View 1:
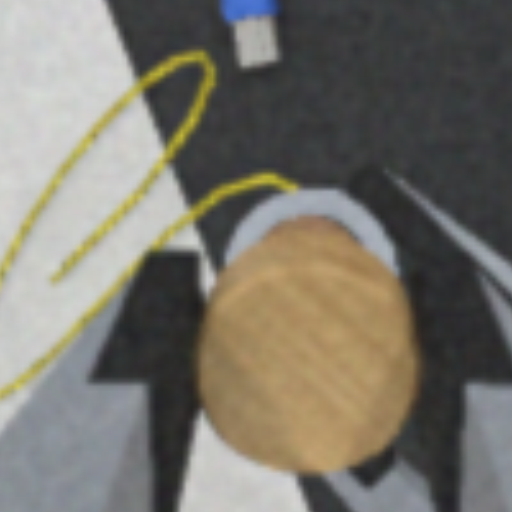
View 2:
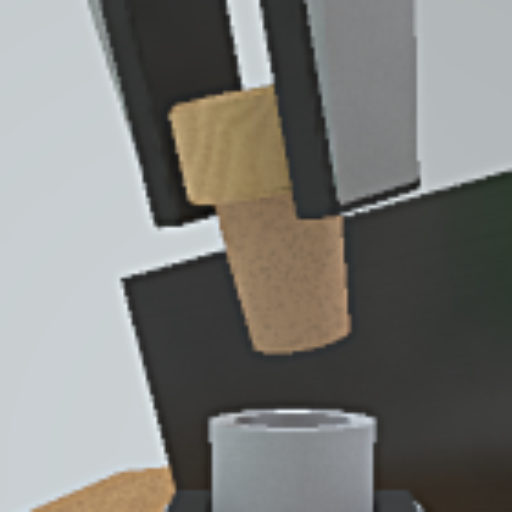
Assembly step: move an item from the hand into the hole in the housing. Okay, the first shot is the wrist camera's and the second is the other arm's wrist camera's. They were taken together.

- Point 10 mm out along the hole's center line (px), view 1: x=306, y=278
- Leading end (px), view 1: x=307, y=267
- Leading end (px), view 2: x=301, y=337
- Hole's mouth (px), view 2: x=292, y=419
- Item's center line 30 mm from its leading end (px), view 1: x=306, y=343
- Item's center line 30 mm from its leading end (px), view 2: x=269, y=157
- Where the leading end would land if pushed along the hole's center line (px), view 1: x=311, y=264
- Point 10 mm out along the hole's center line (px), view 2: x=292, y=363
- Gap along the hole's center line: 14.6 mm
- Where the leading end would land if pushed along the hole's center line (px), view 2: x=301, y=418
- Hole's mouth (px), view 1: x=309, y=275
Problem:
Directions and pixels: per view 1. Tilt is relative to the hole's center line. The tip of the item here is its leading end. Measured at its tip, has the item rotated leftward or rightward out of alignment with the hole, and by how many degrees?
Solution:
Leftward, 3°
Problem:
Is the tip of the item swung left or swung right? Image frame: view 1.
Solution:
It's swung left.
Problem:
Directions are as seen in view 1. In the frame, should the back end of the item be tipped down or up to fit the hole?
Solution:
up
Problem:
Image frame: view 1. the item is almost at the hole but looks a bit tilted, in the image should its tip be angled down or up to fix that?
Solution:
its tip should be angled down.
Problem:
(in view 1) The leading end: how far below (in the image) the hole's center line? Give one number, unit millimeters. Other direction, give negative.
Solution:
-1.9
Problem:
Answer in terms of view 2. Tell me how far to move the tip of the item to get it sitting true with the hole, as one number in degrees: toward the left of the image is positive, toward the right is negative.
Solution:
10°
